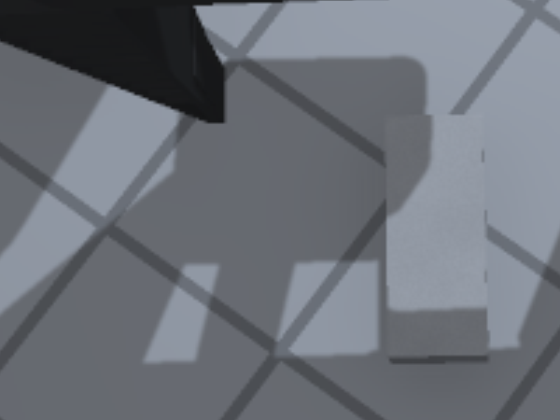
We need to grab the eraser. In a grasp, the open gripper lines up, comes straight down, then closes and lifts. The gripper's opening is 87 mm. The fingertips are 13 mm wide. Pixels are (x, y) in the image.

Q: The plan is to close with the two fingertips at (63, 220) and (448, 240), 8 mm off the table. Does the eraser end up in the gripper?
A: No
